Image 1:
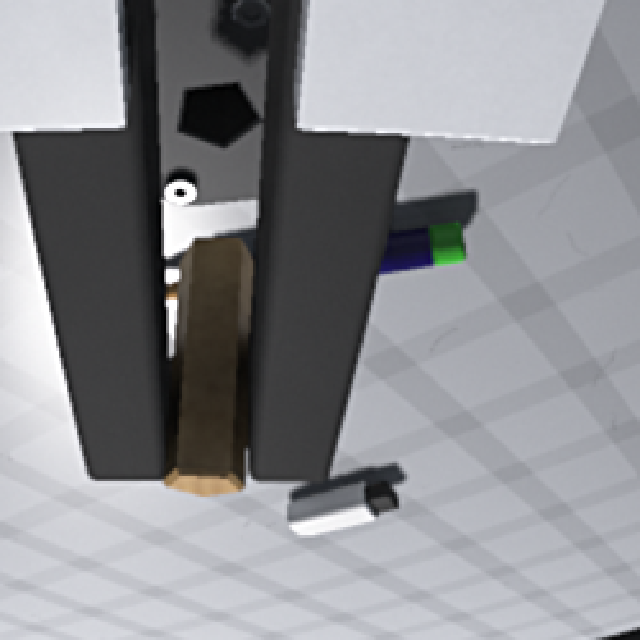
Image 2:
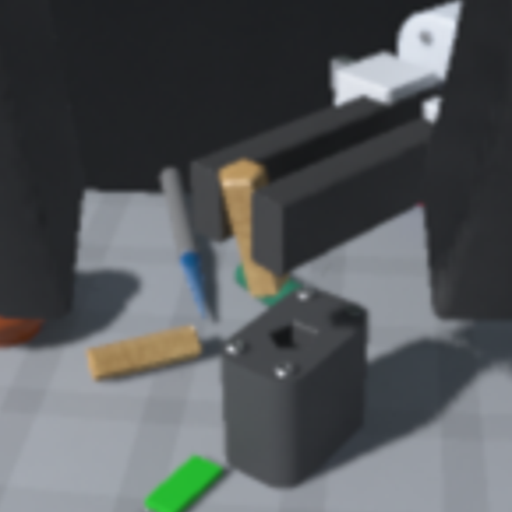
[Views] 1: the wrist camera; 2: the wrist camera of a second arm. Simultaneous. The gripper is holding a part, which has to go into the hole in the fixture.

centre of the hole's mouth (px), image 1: [217, 114]
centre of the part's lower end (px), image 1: [218, 252]
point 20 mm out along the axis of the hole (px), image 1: [217, 195]
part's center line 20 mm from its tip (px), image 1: [210, 366]
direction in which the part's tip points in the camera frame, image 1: [0.05, -0.93, 0.37]
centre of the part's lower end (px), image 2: [267, 285]
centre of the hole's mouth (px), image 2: [292, 335]
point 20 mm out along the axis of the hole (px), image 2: [292, 279]
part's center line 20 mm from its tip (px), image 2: [253, 228]
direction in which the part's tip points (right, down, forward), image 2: [0.18, 0.80, 0.57]
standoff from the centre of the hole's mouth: 22.5 mm
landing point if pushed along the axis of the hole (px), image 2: [268, 350]
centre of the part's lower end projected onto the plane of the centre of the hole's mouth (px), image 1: [218, 159]
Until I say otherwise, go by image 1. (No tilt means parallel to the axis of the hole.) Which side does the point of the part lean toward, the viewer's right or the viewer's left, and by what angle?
The viewer's right, 3°
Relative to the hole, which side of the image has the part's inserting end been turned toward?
Right
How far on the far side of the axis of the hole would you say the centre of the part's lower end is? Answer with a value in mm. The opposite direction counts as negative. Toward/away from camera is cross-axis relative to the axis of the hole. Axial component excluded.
10.1
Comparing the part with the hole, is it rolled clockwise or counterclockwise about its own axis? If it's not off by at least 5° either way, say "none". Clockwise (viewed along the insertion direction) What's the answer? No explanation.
clockwise
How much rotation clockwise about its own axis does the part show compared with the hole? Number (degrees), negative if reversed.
10
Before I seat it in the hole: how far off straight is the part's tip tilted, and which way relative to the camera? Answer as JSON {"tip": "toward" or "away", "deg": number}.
{"tip": "toward", "deg": 11}
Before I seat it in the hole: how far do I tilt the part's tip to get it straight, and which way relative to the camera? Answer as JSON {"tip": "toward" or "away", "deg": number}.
{"tip": "away", "deg": 11}
